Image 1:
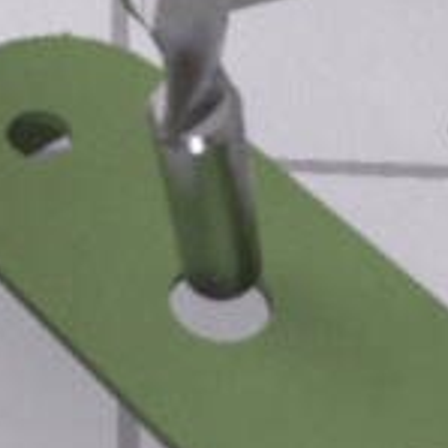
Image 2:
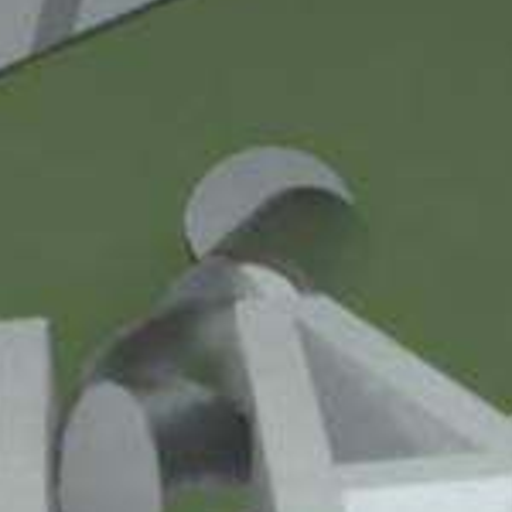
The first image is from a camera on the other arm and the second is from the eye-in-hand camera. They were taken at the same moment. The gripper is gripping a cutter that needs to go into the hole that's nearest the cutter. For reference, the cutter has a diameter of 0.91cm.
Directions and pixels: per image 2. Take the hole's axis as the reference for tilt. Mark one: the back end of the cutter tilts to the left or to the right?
left

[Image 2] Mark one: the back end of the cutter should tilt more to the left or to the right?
right

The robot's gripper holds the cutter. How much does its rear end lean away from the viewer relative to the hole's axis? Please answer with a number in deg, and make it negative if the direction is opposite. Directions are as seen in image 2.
-16

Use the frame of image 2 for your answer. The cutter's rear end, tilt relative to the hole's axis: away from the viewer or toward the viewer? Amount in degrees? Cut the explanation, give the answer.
Toward, 16°

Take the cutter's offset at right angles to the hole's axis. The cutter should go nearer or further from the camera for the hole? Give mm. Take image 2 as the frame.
Nearer, 1 mm.

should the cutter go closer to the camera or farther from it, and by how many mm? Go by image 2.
closer to the camera, 1 mm
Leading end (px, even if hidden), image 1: (222, 268)
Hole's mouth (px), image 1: (220, 299)
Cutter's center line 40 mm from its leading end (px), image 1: (187, 71)
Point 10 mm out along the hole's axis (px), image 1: (233, 243)
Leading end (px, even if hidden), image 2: (307, 252)
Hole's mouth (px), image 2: (270, 228)
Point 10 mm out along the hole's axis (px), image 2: (273, 287)
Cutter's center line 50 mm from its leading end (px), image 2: (203, 379)
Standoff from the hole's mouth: 2 mm
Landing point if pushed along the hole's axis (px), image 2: (306, 238)
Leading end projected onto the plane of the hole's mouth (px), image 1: (219, 281)
